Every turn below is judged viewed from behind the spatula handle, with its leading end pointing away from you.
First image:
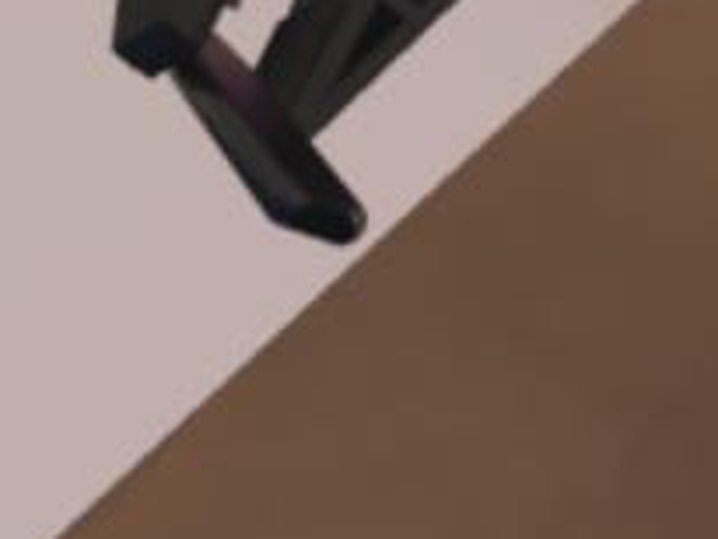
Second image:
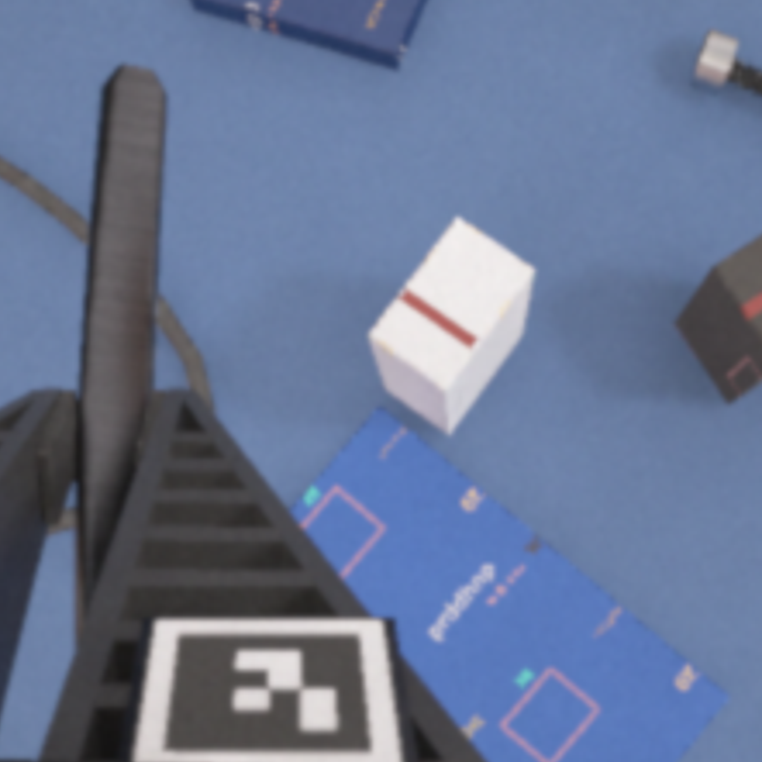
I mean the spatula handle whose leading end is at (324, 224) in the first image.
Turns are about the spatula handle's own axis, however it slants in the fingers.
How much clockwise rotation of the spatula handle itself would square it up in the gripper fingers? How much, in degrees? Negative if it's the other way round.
-21
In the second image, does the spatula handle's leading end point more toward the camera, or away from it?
Away
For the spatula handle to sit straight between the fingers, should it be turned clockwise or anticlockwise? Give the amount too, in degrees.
Anticlockwise, 21 degrees
